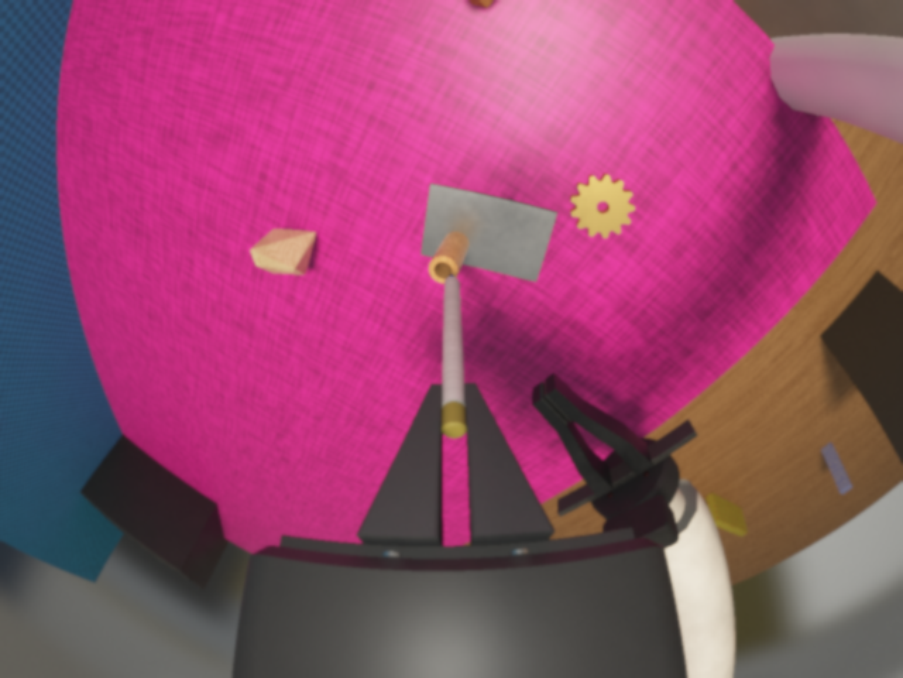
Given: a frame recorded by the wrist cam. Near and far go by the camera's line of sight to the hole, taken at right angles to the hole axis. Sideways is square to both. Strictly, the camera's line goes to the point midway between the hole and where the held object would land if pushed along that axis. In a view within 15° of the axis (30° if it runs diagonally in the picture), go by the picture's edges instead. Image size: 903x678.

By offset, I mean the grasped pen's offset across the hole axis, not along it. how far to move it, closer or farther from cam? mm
farther, 4.2 mm

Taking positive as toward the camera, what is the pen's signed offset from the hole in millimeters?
+4.2 mm

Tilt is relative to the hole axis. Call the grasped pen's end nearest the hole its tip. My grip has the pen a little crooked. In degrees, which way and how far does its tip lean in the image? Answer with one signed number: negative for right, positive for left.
11°

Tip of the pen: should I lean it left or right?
Right.

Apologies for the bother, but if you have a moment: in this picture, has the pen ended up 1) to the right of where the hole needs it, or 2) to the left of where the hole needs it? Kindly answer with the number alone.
1
